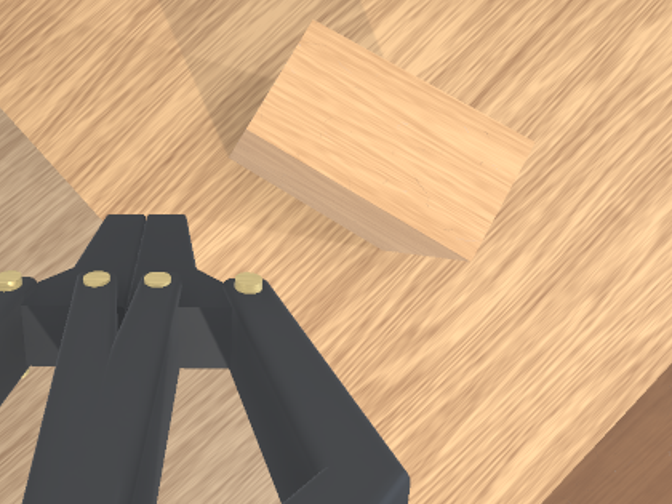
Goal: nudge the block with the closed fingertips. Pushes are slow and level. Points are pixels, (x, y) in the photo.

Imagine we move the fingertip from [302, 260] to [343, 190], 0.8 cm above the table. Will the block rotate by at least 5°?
Yes
